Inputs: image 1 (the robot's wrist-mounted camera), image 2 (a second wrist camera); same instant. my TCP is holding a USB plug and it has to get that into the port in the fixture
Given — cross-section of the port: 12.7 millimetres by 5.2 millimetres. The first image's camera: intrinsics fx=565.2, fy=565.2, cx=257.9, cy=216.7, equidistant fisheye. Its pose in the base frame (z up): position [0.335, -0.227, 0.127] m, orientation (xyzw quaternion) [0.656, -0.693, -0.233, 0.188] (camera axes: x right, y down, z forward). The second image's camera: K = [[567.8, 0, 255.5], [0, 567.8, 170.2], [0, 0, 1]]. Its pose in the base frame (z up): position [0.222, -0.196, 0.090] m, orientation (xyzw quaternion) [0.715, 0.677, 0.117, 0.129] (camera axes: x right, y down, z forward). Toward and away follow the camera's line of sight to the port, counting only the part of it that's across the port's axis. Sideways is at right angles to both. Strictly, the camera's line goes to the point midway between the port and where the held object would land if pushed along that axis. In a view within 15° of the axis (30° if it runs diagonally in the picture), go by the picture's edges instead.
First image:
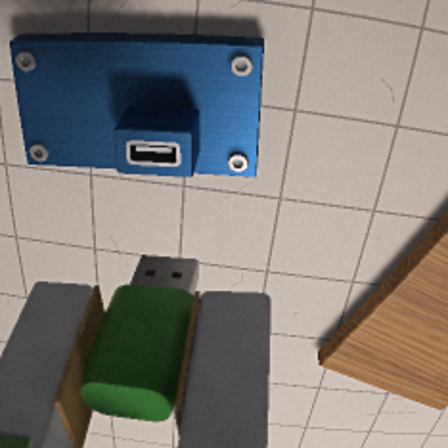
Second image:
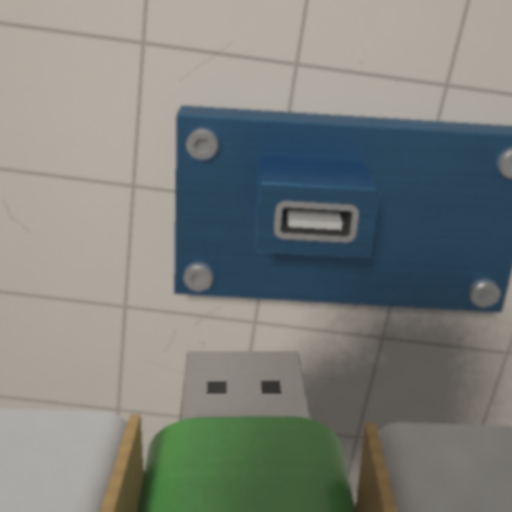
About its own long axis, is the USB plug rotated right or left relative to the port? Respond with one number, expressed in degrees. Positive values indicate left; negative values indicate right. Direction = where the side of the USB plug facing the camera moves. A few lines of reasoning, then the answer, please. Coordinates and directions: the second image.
Across its tip, its midline runs from (186, 367) to (297, 366)
Matched to the port, that would run from (186, 365) to (297, 368)
So it's rolled about 2° left
=> 2

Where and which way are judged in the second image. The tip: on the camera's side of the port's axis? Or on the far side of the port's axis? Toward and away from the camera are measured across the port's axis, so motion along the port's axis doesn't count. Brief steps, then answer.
The second image: tip at (242, 366), port at (316, 221)
The first image: tip at (170, 264), port at (153, 153)
Let g be the gap along the axis, d the offset away from the second image's camera, and s the offset to the right in the second image
s ≈ -11.7 mm
In the second image it looks 13.7 mm out along the axis: 0.43 g + 0.89 d + 0.12 s = 13.7
In the first image it looks 19.5 mm out along the axis: 0.52 g - 0.73 d + 0.45 s = 19.5
Solving: g = 42.6 mm, d = -3.6 mm
=> Camera's side

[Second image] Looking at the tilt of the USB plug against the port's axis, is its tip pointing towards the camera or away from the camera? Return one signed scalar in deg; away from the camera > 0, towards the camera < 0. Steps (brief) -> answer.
If it were straight, the USB plug would be seen about 39° from end-on
It's seen about 39° from end-on
Its tail end leans 39 - 39 = 0°
=> 0

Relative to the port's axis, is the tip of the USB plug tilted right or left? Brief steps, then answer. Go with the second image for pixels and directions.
Tip at (242, 366)
10 mm back along its center line: (244, 440)
If it were straight, that would be at (239, 439)
The difference has a component of 5.0 px right
At about 10.87 px/mm, that's 5.0 / 10.87 = 0.5 mm
Its tail end leans asin(0.5 / 10) = 3° that way, so its tip points left
=> Left
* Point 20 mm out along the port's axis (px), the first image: (136, 193)
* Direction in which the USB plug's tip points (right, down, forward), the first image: [0.09, -0.56, 0.82]
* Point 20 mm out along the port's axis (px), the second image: (328, 279)
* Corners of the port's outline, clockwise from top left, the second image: (282, 206), (352, 210), (349, 236), (279, 232)
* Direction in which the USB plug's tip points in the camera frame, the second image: [-0.04, -0.35, 0.94]
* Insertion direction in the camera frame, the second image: [0.01, -0.34, 0.94]
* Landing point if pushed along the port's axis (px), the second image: (249, 208)
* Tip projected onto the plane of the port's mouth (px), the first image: (198, 162)

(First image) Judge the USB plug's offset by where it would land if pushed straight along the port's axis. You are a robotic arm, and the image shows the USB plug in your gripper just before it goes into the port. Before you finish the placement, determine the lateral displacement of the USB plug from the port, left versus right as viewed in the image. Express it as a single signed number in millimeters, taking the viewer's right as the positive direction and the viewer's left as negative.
+12.1 mm
